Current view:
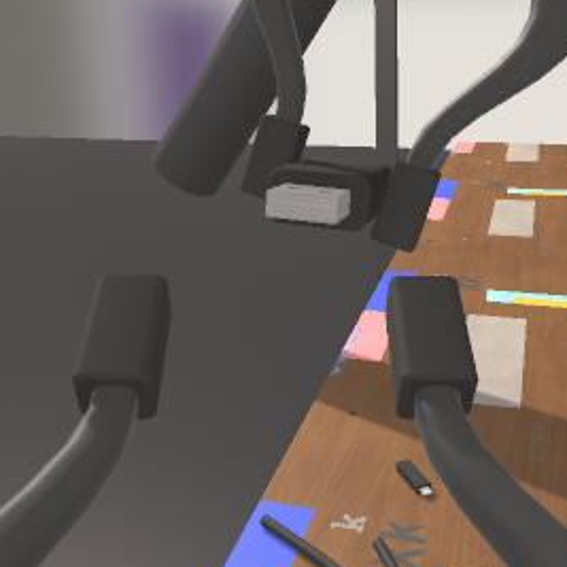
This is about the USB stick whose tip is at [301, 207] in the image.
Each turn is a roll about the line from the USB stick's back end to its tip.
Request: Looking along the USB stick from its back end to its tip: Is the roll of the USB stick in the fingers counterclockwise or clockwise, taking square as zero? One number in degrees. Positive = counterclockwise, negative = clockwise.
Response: -13.7

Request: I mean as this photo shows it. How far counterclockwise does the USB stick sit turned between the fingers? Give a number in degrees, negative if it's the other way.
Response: 13.7

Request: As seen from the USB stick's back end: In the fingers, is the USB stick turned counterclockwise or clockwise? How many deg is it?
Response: 13.7° clockwise

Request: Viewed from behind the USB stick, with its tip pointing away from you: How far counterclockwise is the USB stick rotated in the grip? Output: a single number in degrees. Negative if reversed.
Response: -13.7
